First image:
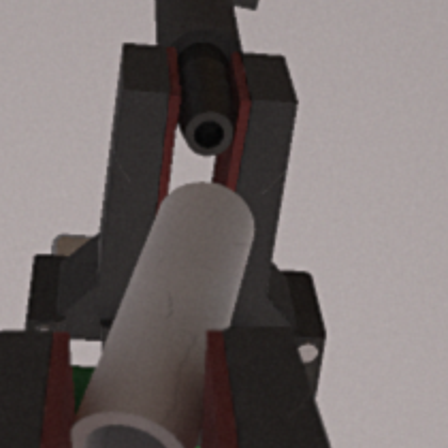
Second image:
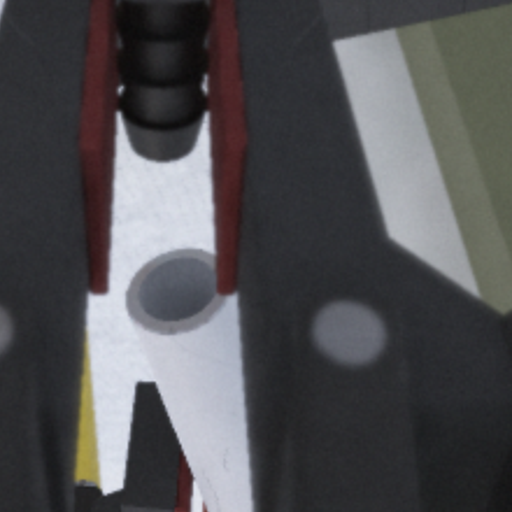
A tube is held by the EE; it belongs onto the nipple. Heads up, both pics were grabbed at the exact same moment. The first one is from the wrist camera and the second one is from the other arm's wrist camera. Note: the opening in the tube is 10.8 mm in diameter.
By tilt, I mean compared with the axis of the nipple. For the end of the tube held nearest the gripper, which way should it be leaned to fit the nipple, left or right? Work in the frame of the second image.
left

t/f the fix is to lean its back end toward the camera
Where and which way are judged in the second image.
false

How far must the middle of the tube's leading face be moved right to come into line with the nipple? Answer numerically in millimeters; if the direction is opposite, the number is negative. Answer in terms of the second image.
-2.0

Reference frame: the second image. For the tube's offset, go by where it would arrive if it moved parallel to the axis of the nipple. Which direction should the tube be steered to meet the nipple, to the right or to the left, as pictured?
It should be steered to the left.
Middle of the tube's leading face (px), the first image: x=205, y=224
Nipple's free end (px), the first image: x=208, y=134
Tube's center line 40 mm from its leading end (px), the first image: x=143, y=410
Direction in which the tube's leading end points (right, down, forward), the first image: [0.24, -0.72, 0.65]
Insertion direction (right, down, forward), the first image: [0.00, -0.73, 0.68]
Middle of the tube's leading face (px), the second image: x=177, y=288
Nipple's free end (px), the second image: x=162, y=138
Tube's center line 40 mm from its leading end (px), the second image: x=238, y=459
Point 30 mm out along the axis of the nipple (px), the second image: x=162, y=303
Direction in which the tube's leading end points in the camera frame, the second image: [-0.24, -0.79, -0.56]
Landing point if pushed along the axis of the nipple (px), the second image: x=179, y=140
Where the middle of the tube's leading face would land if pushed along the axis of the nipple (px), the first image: x=197, y=135
